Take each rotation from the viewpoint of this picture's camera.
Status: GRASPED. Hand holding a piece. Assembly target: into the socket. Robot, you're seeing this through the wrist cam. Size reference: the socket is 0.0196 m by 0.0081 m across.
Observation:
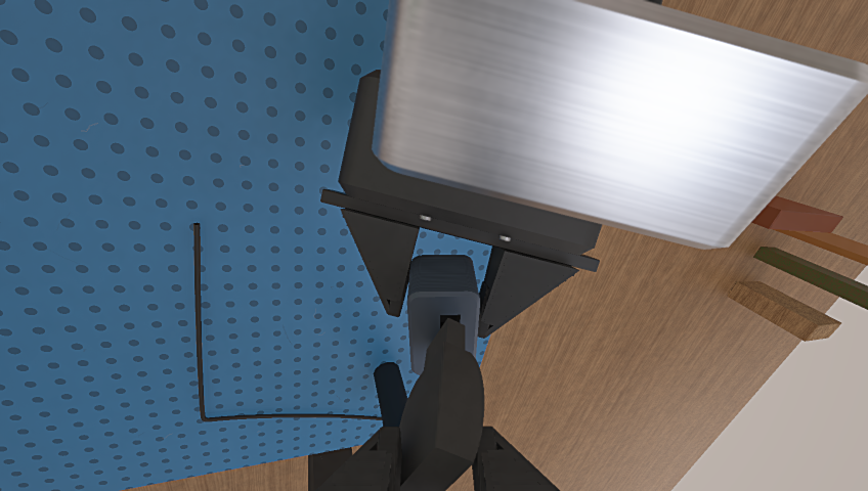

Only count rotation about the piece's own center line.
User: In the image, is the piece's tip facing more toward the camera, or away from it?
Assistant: away

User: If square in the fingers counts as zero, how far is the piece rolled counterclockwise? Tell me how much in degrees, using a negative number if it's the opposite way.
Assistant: -27
